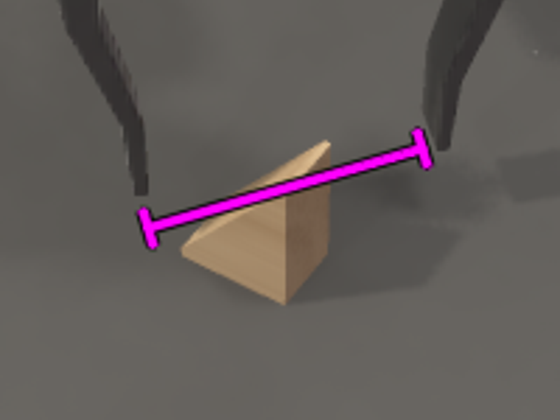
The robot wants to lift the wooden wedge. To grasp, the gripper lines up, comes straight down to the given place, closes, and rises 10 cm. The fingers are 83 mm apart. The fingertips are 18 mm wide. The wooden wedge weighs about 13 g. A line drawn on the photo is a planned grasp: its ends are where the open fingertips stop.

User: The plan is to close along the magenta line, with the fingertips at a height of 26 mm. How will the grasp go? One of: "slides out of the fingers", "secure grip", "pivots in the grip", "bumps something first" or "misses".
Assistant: secure grip
